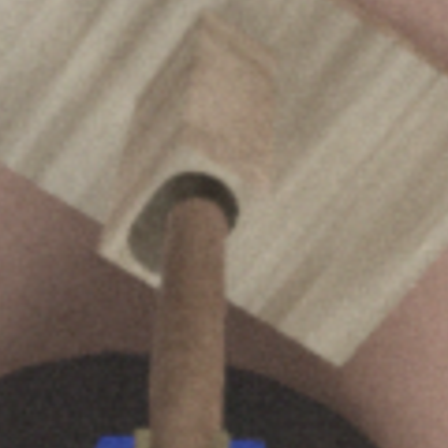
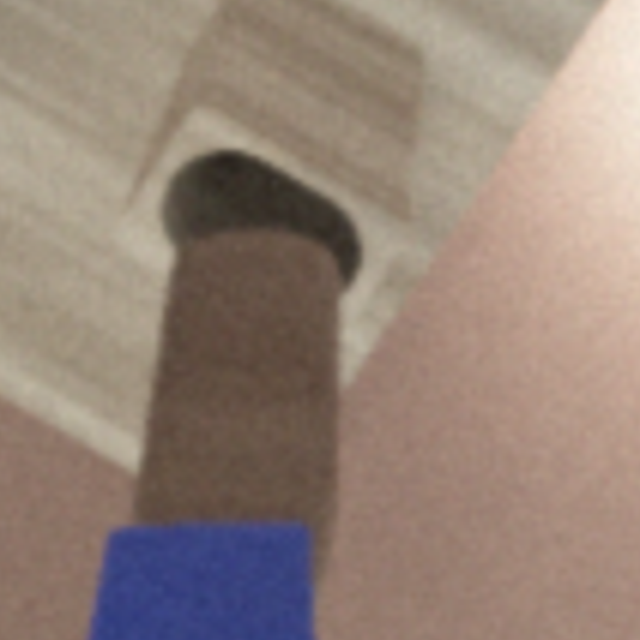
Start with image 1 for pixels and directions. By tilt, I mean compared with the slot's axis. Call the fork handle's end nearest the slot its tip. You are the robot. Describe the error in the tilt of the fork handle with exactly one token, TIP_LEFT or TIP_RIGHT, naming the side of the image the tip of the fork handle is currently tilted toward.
TIP_LEFT
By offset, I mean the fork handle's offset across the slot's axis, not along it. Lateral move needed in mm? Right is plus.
-1.8 mm
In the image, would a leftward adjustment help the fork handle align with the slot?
Yes
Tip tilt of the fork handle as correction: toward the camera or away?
As correction, the tip should be tilted 4° toward the camera.
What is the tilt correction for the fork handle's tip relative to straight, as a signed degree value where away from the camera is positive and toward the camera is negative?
-4°
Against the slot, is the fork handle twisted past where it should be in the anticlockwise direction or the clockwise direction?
anticlockwise
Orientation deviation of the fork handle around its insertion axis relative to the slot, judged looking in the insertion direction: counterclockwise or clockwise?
counterclockwise
